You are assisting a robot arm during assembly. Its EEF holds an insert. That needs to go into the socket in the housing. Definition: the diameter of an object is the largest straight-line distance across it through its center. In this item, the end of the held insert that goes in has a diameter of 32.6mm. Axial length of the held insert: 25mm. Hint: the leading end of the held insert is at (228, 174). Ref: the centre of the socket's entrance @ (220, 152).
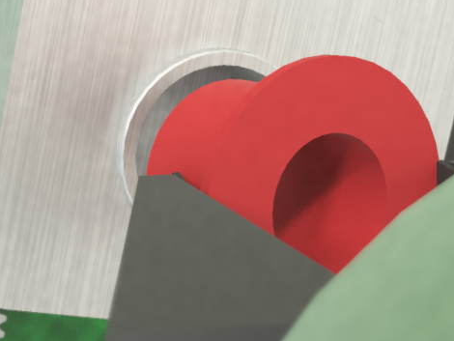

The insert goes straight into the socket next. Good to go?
No. Tilt the insert's rear end 13 deg left and 4 deg down in the image, pivoting on its leading end. Shift the insert 5.1 mm right. Then slide it straight in.
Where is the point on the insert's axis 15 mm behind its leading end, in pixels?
(286, 192)
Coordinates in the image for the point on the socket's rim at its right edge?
(301, 147)
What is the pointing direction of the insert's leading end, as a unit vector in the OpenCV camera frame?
[-0.42, -0.07, 0.90]
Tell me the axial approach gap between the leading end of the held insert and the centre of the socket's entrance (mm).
15.7
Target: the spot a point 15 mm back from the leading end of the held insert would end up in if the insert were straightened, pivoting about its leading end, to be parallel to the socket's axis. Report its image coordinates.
(267, 200)
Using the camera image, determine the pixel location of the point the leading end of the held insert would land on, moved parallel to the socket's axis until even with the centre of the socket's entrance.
(194, 151)
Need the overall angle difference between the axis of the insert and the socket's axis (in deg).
13
